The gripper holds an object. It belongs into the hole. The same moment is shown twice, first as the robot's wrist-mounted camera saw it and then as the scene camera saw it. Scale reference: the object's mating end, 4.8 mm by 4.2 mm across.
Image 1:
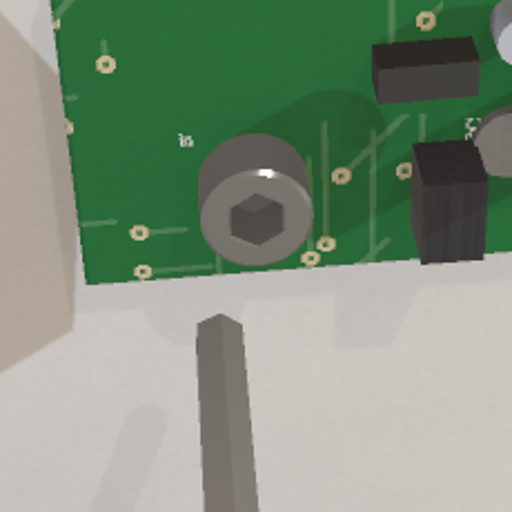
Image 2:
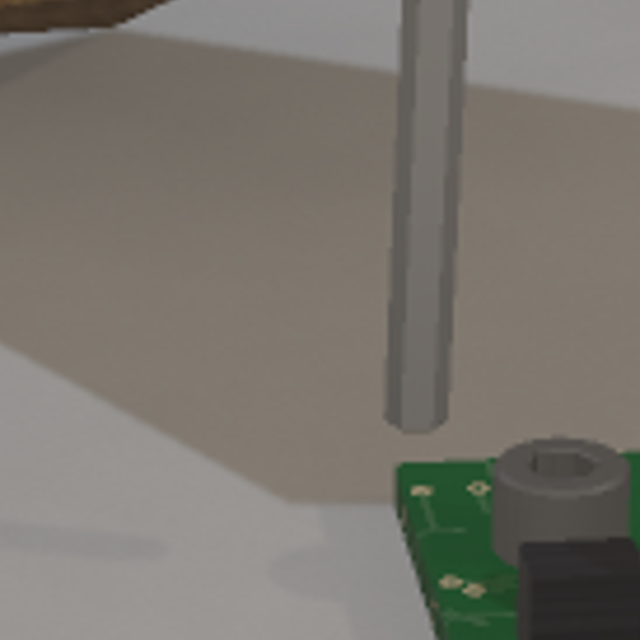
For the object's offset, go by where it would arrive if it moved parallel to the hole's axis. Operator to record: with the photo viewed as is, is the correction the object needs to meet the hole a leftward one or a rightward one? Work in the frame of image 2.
Rightward

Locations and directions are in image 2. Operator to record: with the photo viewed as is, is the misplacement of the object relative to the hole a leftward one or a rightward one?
Leftward

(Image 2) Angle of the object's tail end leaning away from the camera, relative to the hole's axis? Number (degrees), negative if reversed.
1

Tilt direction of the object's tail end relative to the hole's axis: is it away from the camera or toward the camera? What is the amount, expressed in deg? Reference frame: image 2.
Away, 1 deg

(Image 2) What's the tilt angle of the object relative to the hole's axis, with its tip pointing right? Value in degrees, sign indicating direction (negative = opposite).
-2

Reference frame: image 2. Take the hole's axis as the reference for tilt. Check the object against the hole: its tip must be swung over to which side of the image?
Right
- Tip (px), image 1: [219, 332]
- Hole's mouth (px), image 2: [561, 463]
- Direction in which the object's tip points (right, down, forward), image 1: [0.01, -0.63, 0.77]
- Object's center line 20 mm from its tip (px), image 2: [427, 172]
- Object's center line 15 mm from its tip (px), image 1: [225, 430]
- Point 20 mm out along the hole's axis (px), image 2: [568, 213]
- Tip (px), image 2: [415, 422]
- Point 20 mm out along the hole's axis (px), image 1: [273, 355]
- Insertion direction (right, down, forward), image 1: [0.00, -0.66, 0.75]

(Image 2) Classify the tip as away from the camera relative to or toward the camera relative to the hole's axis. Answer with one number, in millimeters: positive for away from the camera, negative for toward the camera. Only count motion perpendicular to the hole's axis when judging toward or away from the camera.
2.4

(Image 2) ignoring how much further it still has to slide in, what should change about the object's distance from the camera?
make it closer

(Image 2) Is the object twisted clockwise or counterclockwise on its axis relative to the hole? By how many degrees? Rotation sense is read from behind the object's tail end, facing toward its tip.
Clockwise, 7 deg
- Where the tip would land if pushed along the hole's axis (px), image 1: [217, 319]
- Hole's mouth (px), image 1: [257, 221]
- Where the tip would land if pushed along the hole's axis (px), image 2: [415, 448]

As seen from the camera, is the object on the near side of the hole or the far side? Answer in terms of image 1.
far

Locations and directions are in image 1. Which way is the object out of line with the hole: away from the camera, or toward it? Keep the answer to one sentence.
It is out of line away from the camera.
